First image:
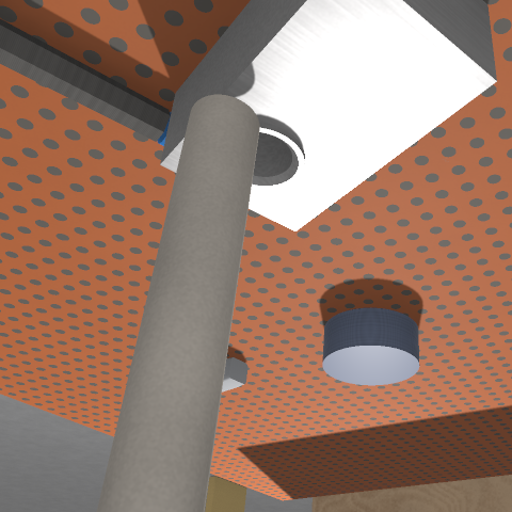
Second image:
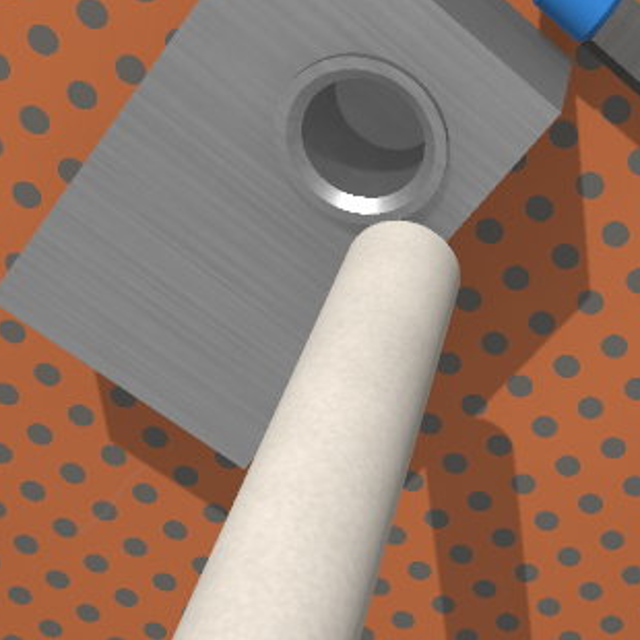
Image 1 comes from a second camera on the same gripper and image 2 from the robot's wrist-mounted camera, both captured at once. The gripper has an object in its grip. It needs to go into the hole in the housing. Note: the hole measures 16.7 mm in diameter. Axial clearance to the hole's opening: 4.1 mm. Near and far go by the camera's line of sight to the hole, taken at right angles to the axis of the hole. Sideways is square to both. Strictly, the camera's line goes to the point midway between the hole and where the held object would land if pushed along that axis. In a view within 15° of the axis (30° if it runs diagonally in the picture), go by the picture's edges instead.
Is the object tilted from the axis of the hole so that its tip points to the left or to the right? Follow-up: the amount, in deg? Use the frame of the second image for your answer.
Left, 2°
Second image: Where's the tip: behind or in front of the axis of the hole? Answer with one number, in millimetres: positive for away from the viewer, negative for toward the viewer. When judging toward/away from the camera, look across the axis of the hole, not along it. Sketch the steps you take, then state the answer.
The second image: tip at (403, 272), hole at (360, 143)
The first image: tip at (225, 122), hole at (259, 160)
Let g be the gap along the axis, d the offset away from the second image's camera, and s the offset to the right in the second image
s ≈ 12.9 mm
In the second image it looks 11.6 mm out along the axis: 0.38 g + 0.92 d - 0.09 s = 11.6
In the first image it looks -7.1 mm out along the axis: 0.75 g - 0.63 d - 0.2 s = -7.1
Solving: g = 4.2 mm, d = 12.1 mm
Answer: 12.1
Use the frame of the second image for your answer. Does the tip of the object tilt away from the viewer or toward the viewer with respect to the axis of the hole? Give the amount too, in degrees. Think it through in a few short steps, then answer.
Tip at (403, 272)
50 mm back along its center line: (322, 494)
If it were straight, that would be at (319, 466)
The difference has a component of 25.0 px away from the viewer
At about 7.73 px/mm, that's 25.0 / 7.73 = 3.2 mm
Its tail end leans asin(3.2 / 50) = 4° that way, so its tip points toward the viewer
Answer: Toward, 4°
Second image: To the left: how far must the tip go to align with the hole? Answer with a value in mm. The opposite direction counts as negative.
12.9
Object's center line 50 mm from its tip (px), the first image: (191, 301)
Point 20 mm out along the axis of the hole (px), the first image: (251, 222)
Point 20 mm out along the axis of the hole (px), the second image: (326, 196)
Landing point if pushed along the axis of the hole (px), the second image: (408, 260)
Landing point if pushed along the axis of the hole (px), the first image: (227, 110)
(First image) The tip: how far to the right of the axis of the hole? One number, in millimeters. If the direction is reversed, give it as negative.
-9.2
